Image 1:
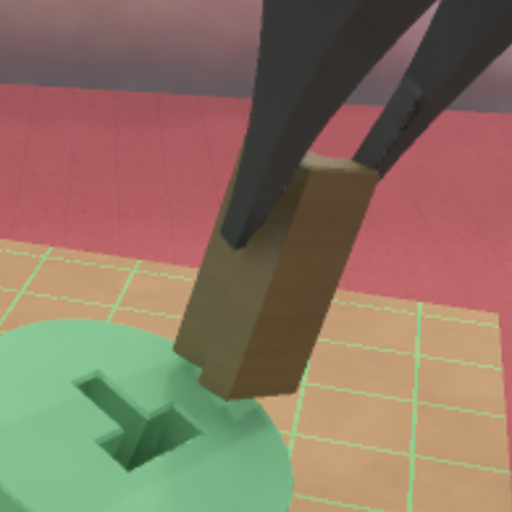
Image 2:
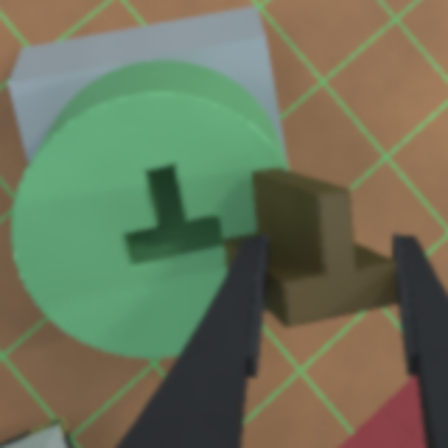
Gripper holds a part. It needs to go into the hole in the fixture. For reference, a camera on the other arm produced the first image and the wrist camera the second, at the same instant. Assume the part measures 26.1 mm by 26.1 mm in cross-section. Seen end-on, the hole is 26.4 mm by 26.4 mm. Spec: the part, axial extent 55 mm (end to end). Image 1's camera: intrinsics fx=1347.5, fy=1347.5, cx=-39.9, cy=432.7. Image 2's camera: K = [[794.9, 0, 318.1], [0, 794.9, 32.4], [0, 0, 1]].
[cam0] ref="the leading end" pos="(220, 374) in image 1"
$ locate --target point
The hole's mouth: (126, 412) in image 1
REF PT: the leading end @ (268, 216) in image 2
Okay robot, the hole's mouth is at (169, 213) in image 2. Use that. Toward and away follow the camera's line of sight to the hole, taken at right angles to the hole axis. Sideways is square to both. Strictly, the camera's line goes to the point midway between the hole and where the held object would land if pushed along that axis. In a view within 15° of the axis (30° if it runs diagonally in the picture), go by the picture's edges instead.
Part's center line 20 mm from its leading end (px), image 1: (248, 296)
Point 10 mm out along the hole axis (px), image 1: (140, 380)
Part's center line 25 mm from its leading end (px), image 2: (296, 231)
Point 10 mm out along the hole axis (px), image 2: (168, 229)
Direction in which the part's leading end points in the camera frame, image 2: [-0.33, 0.07, 0.94]
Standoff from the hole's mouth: 5 mm
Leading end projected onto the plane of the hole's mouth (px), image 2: (266, 209)
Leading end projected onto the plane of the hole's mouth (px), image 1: (213, 389)

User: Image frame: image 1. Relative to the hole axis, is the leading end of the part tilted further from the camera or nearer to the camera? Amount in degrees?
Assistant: Nearer, 18 degrees

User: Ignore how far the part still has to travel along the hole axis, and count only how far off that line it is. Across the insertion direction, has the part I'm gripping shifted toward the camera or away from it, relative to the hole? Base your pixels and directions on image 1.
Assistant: It has shifted away from the camera.

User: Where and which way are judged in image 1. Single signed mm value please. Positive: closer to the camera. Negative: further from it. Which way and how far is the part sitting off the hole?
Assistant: -22

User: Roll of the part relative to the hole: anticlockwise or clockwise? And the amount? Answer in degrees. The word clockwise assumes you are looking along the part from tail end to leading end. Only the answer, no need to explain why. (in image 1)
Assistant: Clockwise, 7 degrees

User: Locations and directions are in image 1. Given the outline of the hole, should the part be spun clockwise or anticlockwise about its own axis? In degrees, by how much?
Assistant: Anticlockwise, 7 degrees
